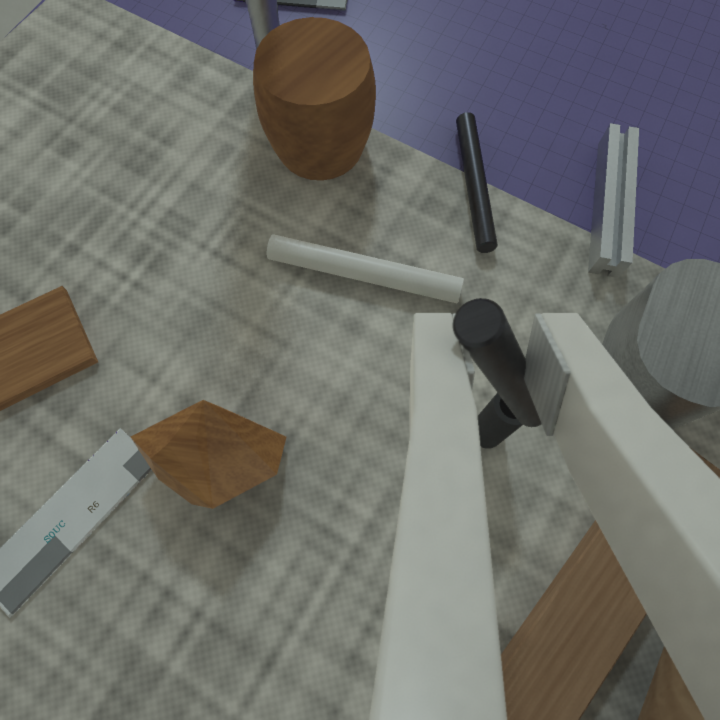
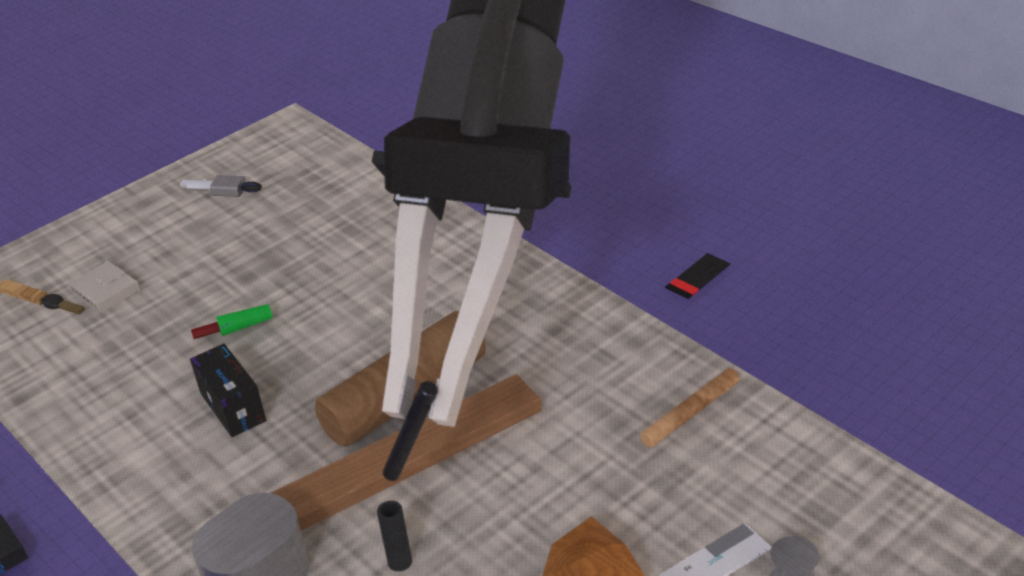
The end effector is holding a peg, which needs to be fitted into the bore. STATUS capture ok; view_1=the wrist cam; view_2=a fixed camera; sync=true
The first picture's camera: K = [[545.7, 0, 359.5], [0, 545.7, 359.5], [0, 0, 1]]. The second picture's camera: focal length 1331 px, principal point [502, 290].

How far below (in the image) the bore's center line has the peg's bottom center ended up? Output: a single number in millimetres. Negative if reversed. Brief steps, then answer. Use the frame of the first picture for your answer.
Bottom at [532, 411], bore at [514, 404]
Gap along the axis ≈ 17.1 mm
Pushed straight in, it lands at [514, 426]
Its miss has a component of 22.2 px down in the image
Scale that way ≈ 3.47 px/mm
Offset = 22.2 / 3.47 = 6.4 mm
Answer: 6.4
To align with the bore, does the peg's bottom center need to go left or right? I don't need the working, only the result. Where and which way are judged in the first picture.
Right
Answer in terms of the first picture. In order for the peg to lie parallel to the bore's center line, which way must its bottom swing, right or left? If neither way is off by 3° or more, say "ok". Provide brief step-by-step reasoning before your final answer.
Bottom at [532, 411]
50 mm back along its center line: [494, 348]
If it were straight, that would be at [622, 337]
The difference has a component of 119.6 px left
At about 5.92 px/mm, that's 119.6 / 5.92 = 20.2 mm
Its back end leans asin(20.2 / 50) = 24° that way, so its bottom points right
Answer: Left
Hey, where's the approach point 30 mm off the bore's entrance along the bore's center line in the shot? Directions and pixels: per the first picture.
[548, 371]
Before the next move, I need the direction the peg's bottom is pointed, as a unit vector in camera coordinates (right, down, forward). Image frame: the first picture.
[0.40, 0.30, 0.86]
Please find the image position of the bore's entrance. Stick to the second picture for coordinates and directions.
[389, 510]
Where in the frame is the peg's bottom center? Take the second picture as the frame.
[390, 474]
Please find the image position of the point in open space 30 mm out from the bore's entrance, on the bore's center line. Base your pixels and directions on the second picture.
[380, 464]
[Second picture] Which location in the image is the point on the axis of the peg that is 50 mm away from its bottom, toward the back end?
[420, 406]
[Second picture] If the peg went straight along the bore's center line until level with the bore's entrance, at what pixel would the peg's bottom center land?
[395, 499]
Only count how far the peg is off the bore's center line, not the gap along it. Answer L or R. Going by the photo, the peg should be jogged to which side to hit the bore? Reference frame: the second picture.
L
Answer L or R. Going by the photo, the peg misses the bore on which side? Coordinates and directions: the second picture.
R
